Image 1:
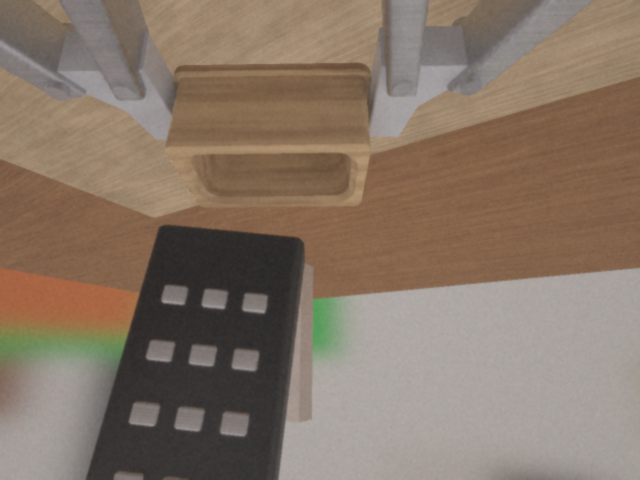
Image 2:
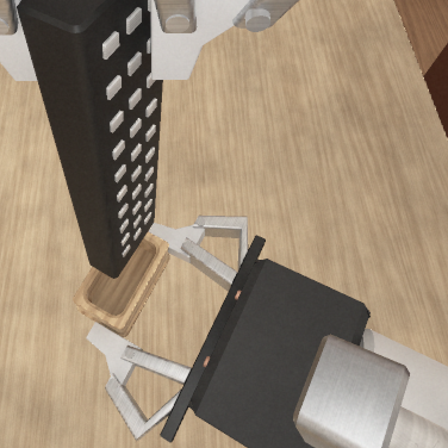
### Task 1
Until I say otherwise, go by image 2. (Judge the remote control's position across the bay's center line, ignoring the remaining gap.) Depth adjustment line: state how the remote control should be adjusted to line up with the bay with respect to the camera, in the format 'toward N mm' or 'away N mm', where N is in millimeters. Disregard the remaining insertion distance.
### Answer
toward 10.2 mm
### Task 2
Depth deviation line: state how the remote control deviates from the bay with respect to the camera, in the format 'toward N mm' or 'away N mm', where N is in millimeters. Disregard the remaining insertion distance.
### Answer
away 10.2 mm
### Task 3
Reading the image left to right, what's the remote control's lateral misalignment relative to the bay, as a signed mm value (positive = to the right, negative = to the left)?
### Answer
+3.2 mm
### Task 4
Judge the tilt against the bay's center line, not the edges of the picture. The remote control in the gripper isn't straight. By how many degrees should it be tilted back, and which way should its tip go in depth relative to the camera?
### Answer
6°, tip away from the camera
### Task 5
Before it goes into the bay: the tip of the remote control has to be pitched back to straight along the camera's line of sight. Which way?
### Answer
Away from the lens
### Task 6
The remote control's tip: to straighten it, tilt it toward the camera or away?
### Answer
Away, by 6°.
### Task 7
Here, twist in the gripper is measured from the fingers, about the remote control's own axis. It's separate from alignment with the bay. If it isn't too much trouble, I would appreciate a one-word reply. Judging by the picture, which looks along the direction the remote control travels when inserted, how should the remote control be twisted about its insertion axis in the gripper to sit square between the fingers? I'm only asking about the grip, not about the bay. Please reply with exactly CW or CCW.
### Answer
CCW
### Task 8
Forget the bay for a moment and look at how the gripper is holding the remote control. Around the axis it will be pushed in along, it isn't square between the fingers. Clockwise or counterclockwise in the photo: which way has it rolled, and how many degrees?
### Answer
clockwise, 30 degrees
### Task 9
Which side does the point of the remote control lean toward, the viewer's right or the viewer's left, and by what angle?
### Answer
The viewer's left, 2°
